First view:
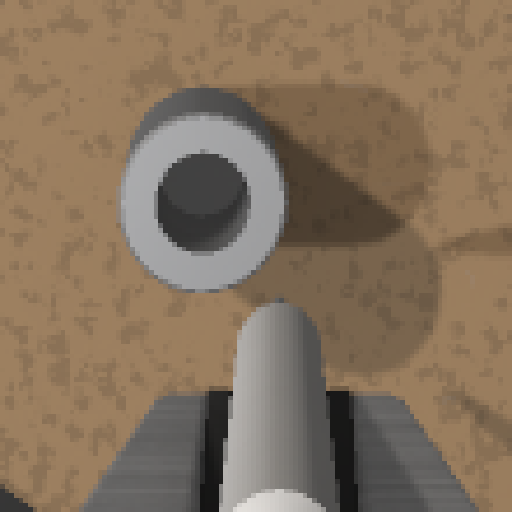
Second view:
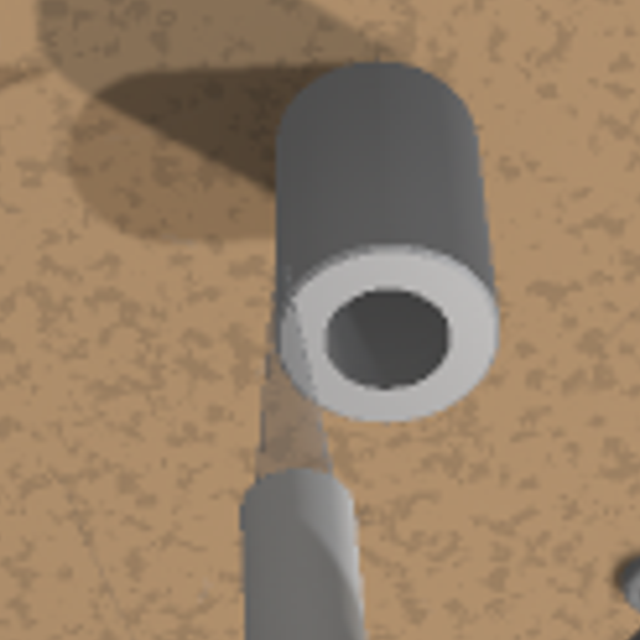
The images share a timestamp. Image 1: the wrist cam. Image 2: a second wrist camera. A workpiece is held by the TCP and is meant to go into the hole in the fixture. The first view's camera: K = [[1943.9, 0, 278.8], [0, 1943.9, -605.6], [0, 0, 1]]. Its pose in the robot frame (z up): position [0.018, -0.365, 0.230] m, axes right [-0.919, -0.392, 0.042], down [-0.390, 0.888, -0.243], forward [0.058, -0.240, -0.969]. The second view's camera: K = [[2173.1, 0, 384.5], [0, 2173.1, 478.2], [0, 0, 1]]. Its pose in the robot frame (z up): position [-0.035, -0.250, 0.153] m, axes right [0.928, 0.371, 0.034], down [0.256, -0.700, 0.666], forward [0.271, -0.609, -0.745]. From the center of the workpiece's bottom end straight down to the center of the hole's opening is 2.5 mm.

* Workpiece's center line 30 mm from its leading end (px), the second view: (302, 592)
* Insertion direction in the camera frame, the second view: [-0.03, -0.67, 0.74]
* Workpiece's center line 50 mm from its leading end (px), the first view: (279, 422)
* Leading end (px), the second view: (280, 271)
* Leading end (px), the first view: (279, 301)
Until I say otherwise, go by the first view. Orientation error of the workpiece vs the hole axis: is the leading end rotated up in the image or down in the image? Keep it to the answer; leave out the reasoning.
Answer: Down
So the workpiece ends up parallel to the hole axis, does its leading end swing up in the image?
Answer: Yes
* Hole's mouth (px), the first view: (202, 202)
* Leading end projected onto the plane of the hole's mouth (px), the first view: (278, 295)
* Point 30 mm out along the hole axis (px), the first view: (204, 262)
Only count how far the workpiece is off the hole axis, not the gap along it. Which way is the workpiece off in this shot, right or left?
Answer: It's off to the right.
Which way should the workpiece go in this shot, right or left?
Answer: It should go left.
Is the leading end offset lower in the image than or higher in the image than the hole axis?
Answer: Lower
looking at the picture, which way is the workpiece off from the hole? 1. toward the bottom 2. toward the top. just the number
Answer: 1
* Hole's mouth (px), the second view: (387, 340)
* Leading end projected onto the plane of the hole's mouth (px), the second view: (280, 250)
